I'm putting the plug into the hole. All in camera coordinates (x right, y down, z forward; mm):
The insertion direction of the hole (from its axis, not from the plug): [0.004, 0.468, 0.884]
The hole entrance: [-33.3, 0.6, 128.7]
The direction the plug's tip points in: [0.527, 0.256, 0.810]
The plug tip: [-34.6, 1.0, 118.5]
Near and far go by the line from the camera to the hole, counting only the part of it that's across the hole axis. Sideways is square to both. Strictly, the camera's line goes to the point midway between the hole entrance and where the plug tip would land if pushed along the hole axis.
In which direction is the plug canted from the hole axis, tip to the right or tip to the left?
right

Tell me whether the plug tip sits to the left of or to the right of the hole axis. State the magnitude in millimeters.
4 mm left

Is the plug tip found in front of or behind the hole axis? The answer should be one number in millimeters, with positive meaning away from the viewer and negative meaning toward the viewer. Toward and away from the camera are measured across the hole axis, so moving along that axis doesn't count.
-4
